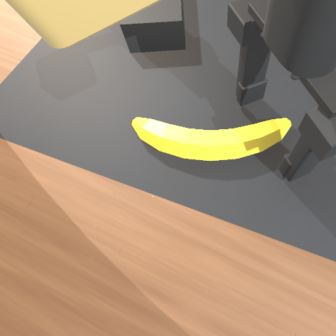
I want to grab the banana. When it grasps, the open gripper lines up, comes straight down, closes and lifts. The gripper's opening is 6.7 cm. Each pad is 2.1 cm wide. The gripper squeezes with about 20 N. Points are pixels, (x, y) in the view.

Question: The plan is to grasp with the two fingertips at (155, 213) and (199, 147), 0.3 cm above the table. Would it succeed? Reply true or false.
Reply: false
